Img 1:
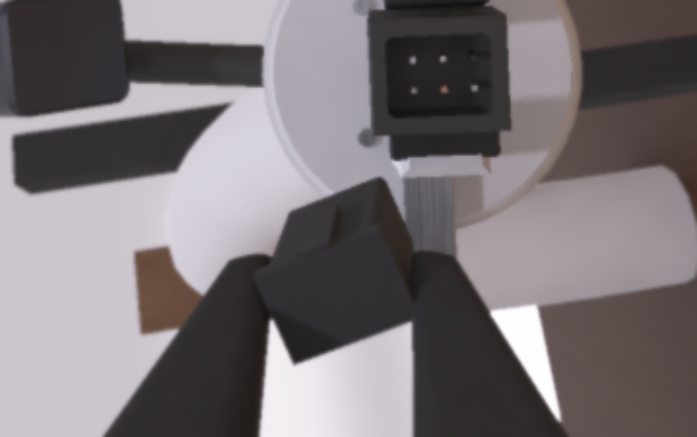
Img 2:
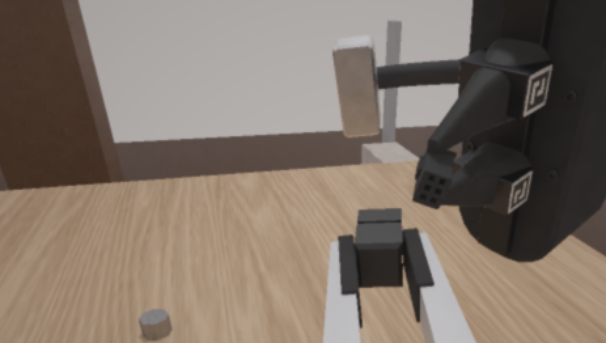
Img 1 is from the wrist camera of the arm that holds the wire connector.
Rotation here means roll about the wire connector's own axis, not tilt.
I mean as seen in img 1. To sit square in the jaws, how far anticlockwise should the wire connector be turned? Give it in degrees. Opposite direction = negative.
-20

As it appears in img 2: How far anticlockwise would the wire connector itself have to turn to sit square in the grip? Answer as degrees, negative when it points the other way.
20

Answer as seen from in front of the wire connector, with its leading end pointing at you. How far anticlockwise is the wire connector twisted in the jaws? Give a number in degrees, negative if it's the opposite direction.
-20

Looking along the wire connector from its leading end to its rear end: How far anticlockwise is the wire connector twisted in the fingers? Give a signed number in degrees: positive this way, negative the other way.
-20
